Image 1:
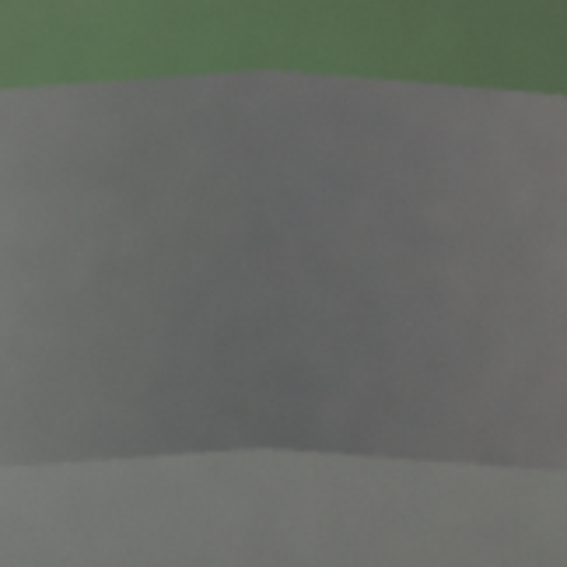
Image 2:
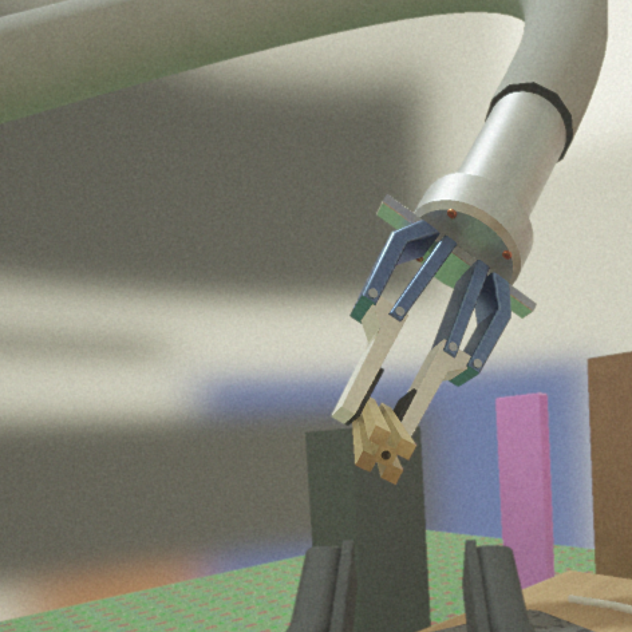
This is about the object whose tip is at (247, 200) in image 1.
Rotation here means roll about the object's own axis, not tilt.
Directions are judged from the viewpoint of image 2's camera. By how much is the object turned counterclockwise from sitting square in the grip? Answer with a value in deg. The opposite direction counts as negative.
4
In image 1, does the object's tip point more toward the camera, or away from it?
Away
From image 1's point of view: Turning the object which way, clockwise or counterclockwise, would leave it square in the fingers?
Counterclockwise
